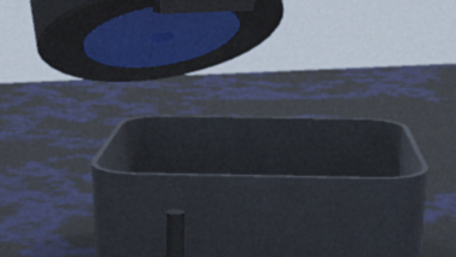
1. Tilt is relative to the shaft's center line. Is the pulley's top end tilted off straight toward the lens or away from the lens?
Away from the lens, 28 degrees.
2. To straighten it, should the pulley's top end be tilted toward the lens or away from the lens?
Toward the lens, 28 degrees.
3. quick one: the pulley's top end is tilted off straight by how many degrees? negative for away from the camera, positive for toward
-28°
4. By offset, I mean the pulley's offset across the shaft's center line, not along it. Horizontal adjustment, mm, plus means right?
2.9 mm
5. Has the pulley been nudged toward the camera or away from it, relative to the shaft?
Toward it
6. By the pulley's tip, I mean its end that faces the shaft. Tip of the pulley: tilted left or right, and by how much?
Right by 9°
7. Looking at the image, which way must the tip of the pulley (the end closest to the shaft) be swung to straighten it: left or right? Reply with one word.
left
